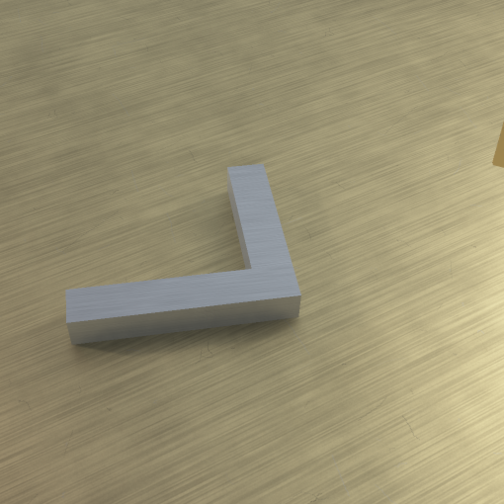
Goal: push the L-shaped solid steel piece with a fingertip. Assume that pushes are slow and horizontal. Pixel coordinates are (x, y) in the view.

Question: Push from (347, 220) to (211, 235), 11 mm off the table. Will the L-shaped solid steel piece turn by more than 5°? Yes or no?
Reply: Yes
